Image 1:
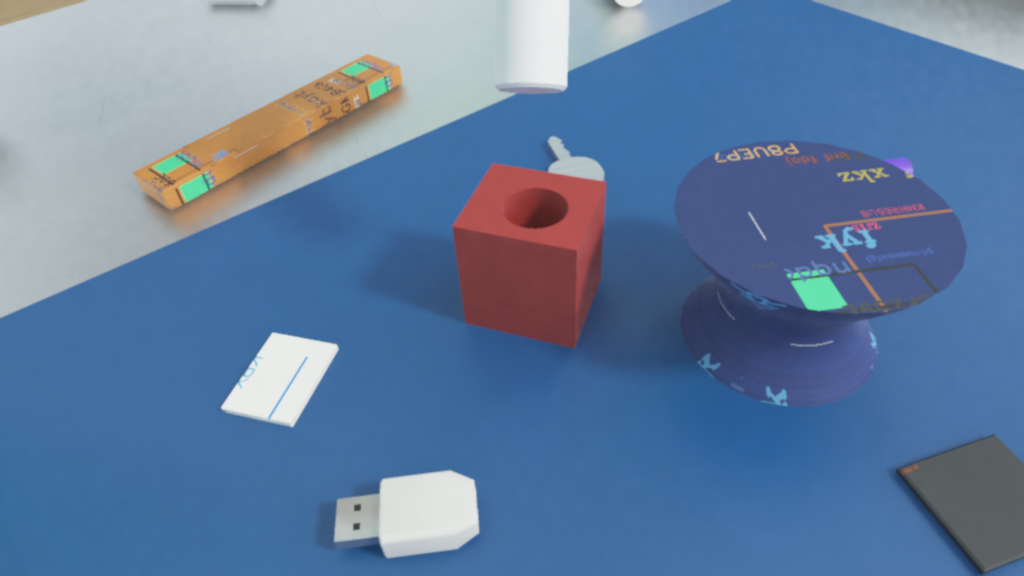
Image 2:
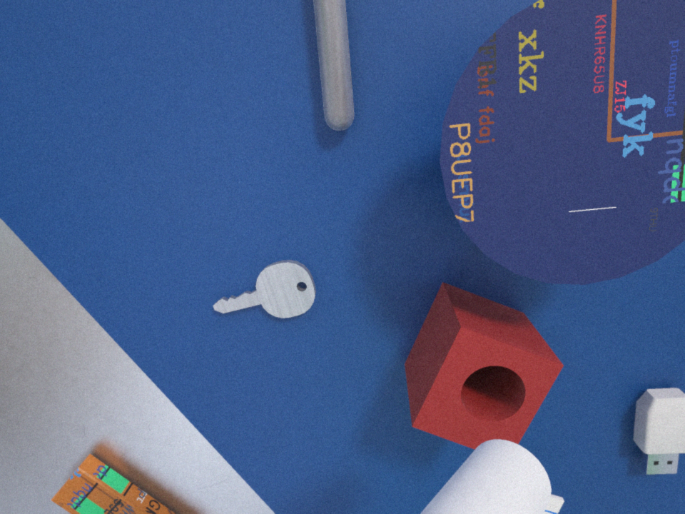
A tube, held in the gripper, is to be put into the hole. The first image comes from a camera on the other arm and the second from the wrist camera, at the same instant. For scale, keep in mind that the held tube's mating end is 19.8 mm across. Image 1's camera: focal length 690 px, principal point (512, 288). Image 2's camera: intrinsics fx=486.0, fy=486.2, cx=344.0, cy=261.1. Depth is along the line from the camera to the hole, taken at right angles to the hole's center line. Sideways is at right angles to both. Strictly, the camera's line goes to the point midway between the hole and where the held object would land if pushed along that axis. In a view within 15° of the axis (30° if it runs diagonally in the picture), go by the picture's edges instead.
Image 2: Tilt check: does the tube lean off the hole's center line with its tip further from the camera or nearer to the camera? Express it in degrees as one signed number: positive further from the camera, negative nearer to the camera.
+19

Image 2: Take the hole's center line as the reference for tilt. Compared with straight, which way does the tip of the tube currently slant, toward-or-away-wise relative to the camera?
Away from the camera

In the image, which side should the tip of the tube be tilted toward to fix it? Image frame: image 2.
Left

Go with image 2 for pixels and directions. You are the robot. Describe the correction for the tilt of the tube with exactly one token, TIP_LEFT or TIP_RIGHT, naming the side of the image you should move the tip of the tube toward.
TIP_LEFT

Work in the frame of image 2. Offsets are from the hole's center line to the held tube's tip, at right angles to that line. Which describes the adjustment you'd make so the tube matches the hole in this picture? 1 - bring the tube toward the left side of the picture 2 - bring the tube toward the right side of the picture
2

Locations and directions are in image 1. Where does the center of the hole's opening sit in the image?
(535, 207)

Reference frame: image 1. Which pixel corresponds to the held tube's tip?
(530, 90)

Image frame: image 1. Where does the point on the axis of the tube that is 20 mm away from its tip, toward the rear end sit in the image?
(531, 13)

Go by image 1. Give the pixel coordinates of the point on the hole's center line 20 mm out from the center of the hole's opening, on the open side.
(533, 151)

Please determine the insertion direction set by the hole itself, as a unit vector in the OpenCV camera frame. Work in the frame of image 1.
[0.05, 0.72, 0.70]

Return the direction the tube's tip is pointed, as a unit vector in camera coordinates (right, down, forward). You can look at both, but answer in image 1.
[-0.01, 0.98, 0.18]

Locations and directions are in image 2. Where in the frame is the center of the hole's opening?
(493, 394)

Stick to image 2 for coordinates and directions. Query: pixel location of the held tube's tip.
(510, 476)

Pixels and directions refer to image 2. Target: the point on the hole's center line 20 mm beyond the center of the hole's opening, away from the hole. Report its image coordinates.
(509, 433)

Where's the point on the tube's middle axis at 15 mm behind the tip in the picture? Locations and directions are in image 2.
(487, 510)

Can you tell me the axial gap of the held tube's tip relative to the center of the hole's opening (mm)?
36.8 mm

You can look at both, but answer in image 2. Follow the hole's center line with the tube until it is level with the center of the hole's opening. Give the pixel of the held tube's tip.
(479, 394)

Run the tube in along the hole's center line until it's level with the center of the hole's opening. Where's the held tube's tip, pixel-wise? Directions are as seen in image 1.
(533, 199)

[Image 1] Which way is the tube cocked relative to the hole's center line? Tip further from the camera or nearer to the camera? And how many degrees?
nearer, 34°

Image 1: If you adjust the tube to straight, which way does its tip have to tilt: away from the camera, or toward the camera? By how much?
Away from the camera, 34 degrees

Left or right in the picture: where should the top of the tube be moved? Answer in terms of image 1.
Left

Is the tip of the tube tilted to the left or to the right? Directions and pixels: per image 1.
The tip is tilted to the left.
